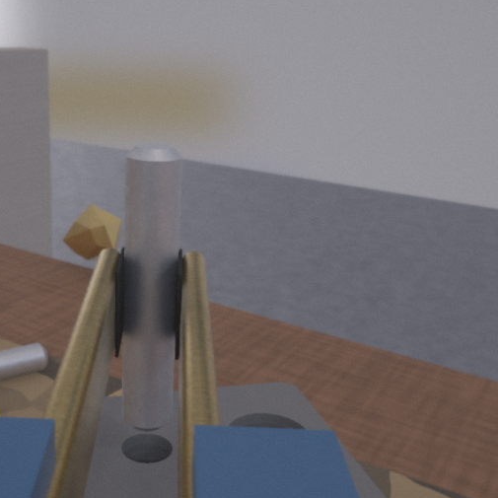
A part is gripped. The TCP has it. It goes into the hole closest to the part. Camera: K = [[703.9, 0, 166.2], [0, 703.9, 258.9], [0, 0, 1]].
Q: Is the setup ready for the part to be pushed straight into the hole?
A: Yes. It's lined up and straight, so slide it straight in.
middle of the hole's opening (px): (147, 447)
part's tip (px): (146, 422)
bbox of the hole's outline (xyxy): [121, 433, 172, 463]
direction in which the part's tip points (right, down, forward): [-0.03, 0.95, 0.32]
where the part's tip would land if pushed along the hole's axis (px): (146, 447)
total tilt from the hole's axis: 0°
